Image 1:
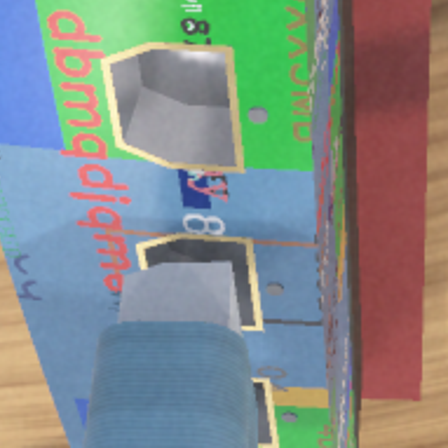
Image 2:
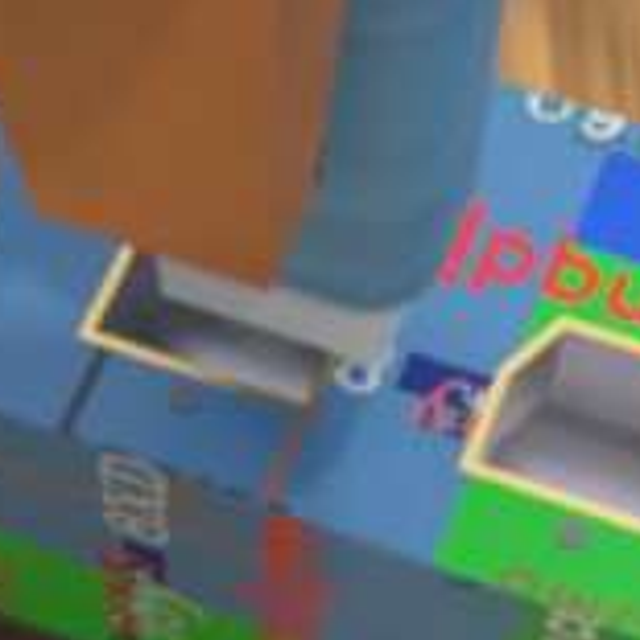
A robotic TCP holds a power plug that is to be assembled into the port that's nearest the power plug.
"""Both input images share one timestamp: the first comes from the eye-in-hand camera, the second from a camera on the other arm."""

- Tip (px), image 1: [184, 305]
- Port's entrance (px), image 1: [199, 282]
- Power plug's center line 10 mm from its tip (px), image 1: [179, 377]
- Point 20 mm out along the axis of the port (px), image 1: [171, 420]
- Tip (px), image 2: [304, 255]
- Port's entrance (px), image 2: [232, 296]
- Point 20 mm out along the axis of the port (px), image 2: [234, 113]
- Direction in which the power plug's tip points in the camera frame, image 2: [0.05, 0.30, 0.95]
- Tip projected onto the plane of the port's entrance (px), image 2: [300, 320]
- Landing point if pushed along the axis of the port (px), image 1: [195, 254]
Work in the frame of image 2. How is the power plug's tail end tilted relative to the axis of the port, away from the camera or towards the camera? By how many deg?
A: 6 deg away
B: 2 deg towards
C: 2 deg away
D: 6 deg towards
D
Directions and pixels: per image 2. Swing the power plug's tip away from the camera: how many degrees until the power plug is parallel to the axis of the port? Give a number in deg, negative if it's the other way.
-6
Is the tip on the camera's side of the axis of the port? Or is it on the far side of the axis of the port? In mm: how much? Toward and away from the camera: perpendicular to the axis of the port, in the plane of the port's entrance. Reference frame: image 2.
2 mm to the camera's side
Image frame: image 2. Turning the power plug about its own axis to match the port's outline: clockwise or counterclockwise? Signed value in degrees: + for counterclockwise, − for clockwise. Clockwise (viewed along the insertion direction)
0
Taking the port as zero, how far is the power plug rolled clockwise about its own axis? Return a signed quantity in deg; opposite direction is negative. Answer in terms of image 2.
0
